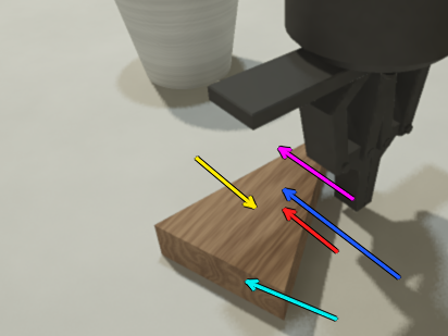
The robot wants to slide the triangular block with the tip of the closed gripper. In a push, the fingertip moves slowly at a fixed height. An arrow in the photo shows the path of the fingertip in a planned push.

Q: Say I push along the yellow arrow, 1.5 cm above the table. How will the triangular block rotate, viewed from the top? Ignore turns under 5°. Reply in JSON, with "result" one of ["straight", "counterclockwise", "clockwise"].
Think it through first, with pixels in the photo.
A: The push goes from [196, 158] to [254, 206].
In the photo, it goes mostly right.
The center of mass is at [262, 219]. Projected to the push's height, it's at [262, 211].
The push's line passes through the center of mass.
Pushing right, through the center of mass, slides it with almost no turn.
Answer: {"result": "straight"}
